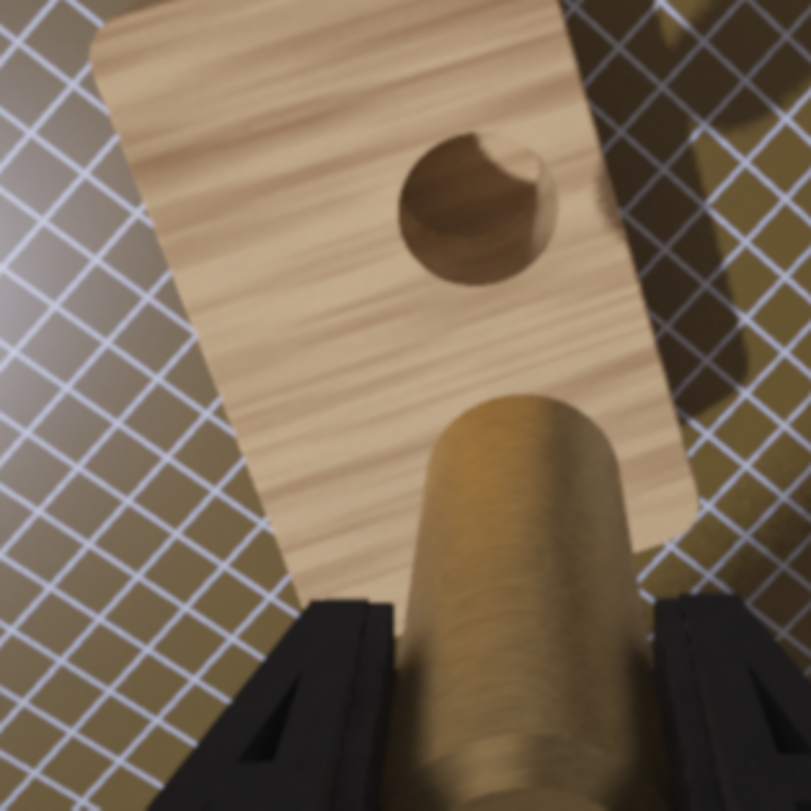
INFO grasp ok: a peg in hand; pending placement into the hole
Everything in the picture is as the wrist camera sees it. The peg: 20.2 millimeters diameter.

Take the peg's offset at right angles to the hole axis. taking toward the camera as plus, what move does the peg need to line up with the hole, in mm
+15.4 mm
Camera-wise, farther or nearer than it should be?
Farther
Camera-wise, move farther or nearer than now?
Nearer
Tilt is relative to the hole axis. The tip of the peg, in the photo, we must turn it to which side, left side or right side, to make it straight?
left
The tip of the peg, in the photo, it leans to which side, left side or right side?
right
